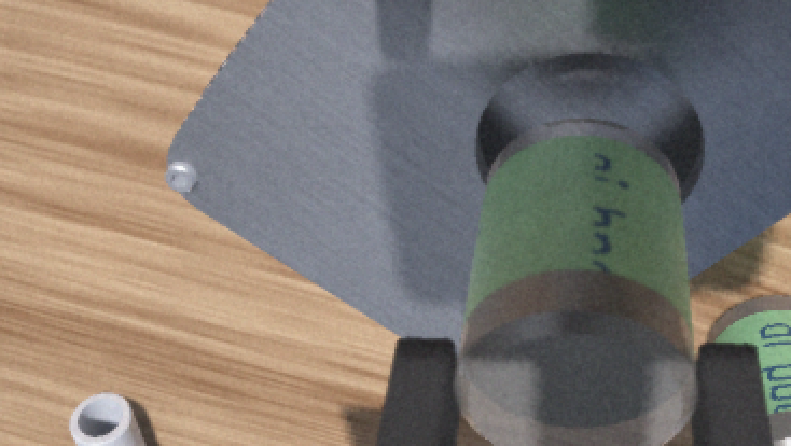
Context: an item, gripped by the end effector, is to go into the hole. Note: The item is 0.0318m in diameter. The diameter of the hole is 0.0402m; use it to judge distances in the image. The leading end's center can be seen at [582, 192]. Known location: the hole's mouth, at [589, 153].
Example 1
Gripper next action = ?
It's lined up and straight, so guide it straight in.
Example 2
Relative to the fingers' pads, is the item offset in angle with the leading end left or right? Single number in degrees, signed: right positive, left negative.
1
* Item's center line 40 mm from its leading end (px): [576, 376]
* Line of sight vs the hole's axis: 34 degrees
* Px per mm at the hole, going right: 5.8
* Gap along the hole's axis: 11.3 mm
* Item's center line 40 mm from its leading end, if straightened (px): [578, 373]
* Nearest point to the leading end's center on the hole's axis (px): [589, 191]
